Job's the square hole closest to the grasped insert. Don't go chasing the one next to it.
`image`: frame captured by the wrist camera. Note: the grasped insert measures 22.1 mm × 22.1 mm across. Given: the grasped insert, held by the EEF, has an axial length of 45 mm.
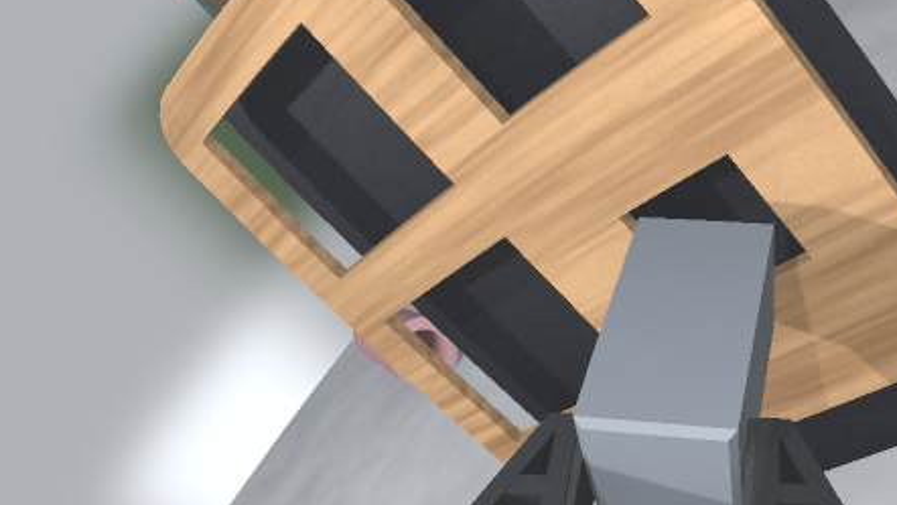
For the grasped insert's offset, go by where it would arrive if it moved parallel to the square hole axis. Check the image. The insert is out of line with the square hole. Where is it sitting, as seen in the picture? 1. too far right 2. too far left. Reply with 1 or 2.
1
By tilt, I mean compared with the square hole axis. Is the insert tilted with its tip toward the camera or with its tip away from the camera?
It's tilted 2° with its tip toward the camera.
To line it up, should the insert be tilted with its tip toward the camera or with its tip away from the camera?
Tilt it 2° with its tip away from the camera.
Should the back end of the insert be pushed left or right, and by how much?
Left, 3°
